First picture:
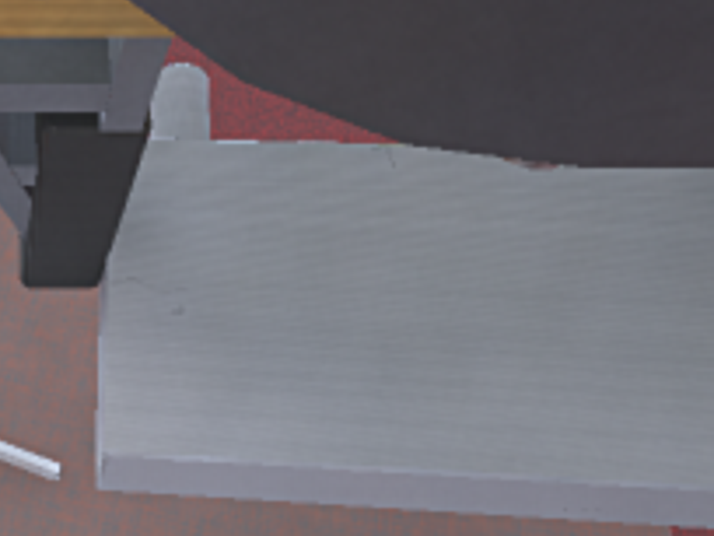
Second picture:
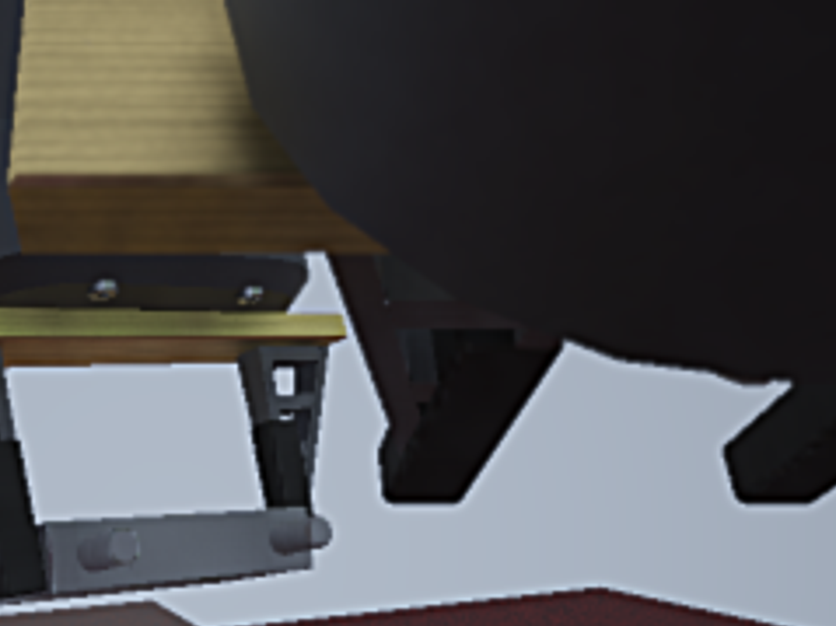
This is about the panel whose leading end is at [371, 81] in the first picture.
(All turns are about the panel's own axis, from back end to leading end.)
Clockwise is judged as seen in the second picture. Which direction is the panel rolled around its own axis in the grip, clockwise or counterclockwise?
Clockwise
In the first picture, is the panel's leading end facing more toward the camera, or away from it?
Away
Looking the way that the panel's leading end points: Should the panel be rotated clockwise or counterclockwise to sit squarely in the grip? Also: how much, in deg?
5 deg clockwise
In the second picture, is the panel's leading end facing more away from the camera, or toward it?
Toward
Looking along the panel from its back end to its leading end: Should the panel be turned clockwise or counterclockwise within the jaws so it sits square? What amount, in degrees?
5 deg clockwise
